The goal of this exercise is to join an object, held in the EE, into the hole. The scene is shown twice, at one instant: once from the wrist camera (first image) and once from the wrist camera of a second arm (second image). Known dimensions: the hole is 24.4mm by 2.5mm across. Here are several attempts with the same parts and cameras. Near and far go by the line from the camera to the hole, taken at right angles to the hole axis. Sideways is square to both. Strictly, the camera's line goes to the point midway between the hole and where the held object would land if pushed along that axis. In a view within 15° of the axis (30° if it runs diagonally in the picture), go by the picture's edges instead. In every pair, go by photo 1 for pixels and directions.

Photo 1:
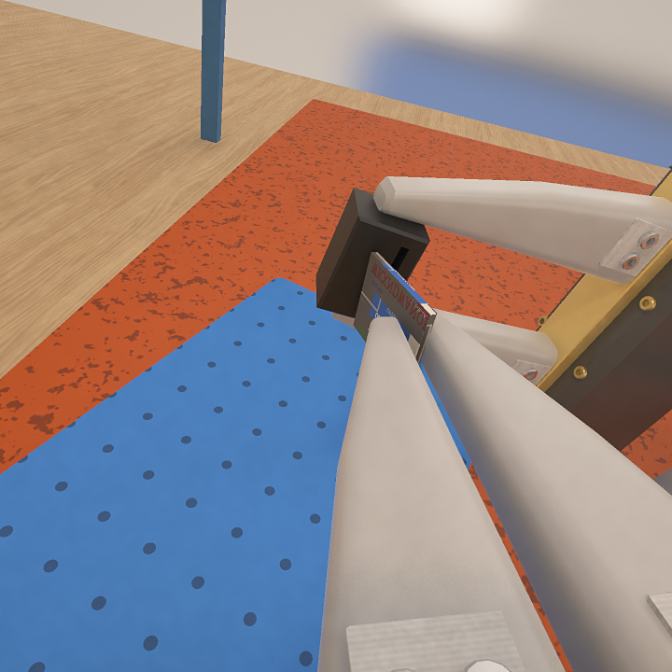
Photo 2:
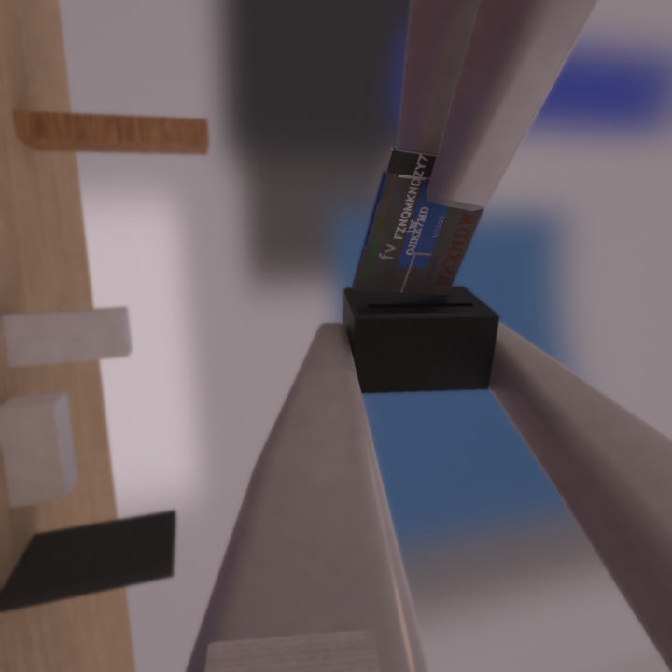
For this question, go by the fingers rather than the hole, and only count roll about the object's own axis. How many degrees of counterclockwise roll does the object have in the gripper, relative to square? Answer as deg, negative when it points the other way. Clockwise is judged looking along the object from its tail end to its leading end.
-9.8
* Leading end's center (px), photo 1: (364, 289)
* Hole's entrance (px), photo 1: (386, 282)
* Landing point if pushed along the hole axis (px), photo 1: (364, 286)
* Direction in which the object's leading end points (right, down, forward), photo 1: [-0.36, -0.57, 0.74]

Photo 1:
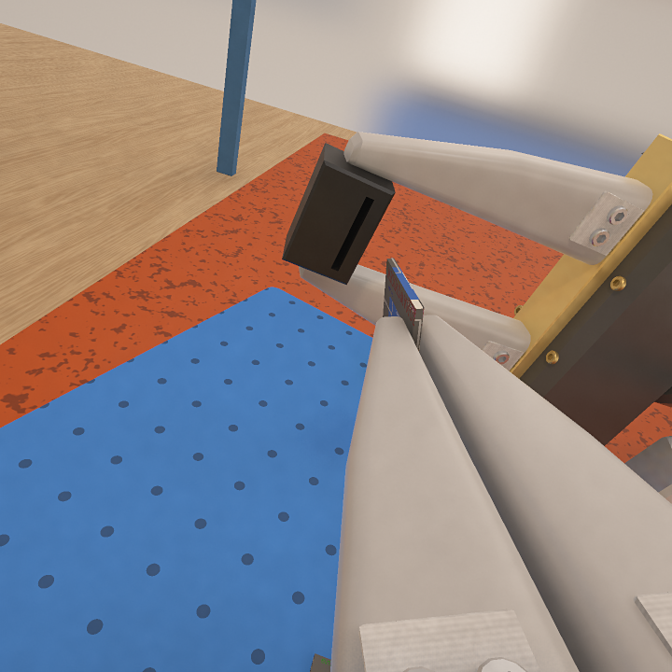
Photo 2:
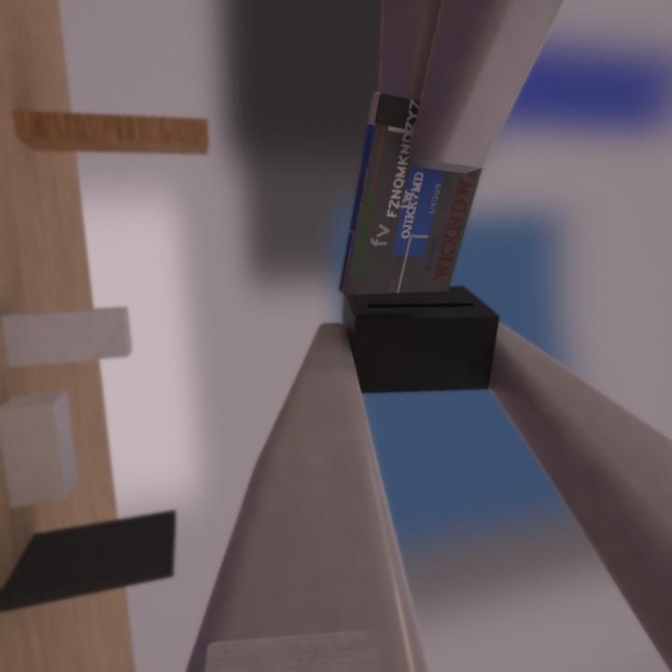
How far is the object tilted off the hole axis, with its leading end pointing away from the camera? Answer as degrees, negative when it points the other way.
4.8
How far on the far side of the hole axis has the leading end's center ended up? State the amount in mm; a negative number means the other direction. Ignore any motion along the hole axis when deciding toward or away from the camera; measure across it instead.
17
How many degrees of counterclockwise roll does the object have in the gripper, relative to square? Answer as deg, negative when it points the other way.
0.0
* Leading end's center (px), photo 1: (387, 296)
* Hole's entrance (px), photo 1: (351, 235)
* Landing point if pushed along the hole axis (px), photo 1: (385, 282)
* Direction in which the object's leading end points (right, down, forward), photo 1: [-0.11, -0.49, 0.86]

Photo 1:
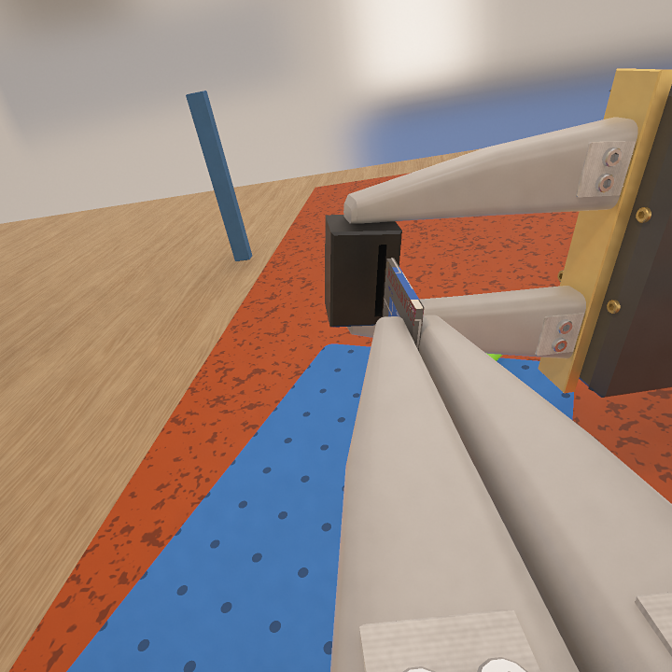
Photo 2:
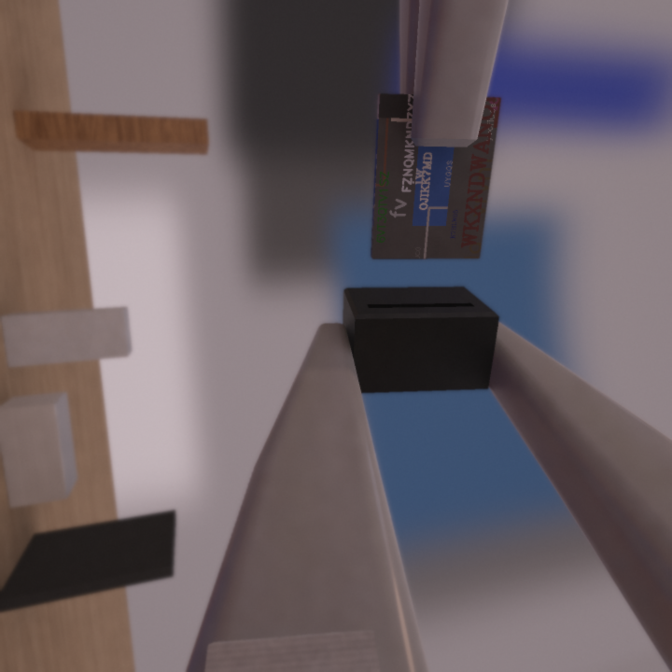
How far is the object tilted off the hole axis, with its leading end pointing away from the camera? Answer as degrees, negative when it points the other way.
0.0
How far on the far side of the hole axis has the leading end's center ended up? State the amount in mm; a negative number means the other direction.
0
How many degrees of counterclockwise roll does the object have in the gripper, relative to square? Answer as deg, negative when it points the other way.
0.0
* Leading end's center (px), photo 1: (387, 296)
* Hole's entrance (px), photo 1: (380, 282)
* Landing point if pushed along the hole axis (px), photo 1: (380, 282)
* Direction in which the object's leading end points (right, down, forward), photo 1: [-0.11, -0.49, 0.86]

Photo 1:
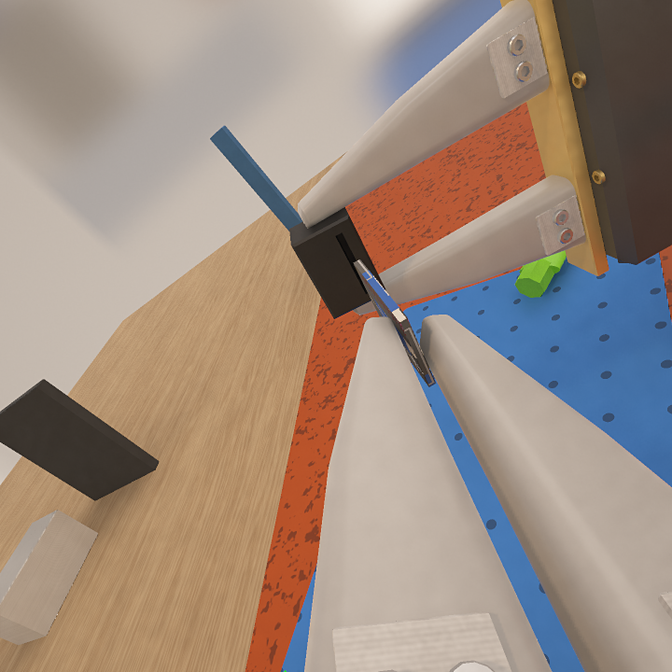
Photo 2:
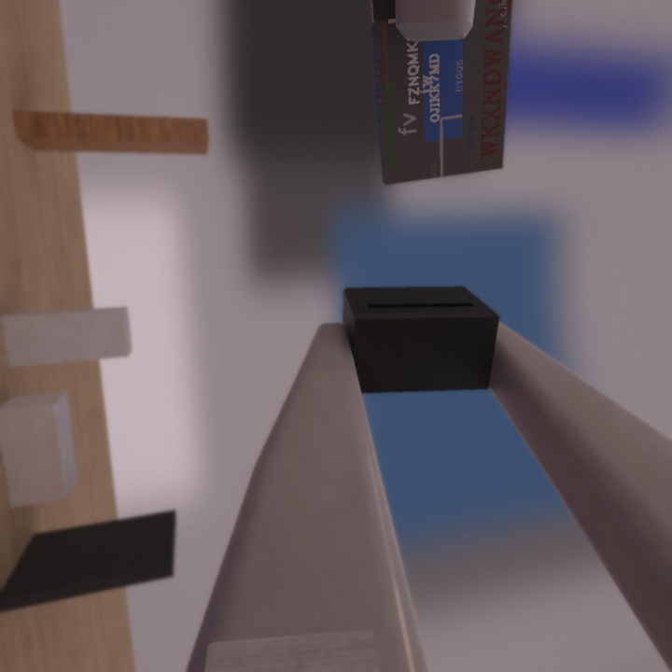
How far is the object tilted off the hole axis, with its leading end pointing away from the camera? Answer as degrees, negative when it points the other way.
-8.1
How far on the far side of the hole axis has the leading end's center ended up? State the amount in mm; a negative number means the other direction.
-2
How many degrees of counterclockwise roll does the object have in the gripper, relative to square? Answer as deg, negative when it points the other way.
26.1
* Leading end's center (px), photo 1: (371, 292)
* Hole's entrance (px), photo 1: (354, 264)
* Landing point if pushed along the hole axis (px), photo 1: (357, 258)
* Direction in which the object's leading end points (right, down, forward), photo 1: [-0.30, -0.54, 0.79]

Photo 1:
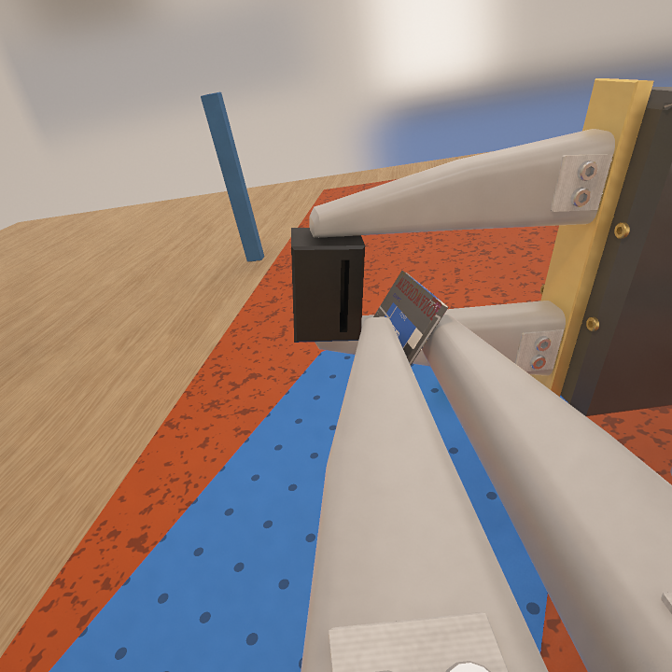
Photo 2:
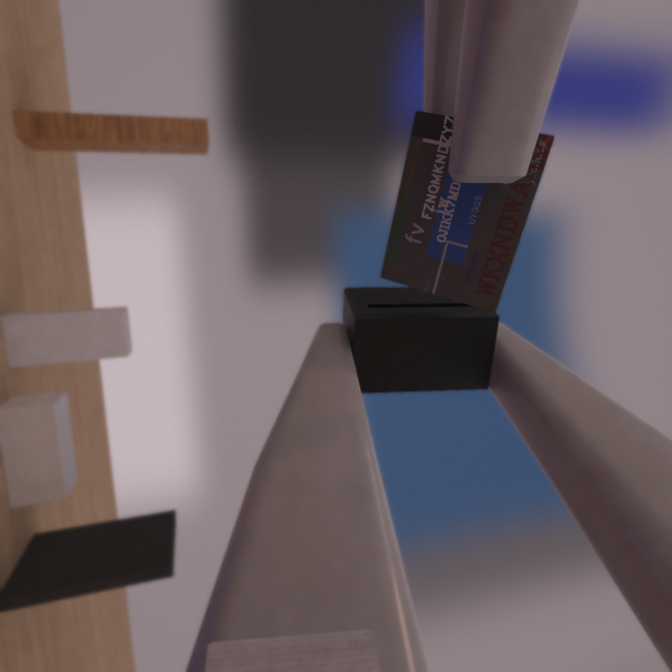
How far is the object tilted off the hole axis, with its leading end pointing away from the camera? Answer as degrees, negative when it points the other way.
5.9
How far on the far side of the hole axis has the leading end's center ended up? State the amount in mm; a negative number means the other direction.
4
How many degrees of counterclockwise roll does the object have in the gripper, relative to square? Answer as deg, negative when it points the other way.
-30.2
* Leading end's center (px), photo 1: (383, 306)
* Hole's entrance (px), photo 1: (344, 297)
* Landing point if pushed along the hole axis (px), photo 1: (379, 297)
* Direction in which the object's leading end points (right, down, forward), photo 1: [-0.17, -0.37, 0.92]
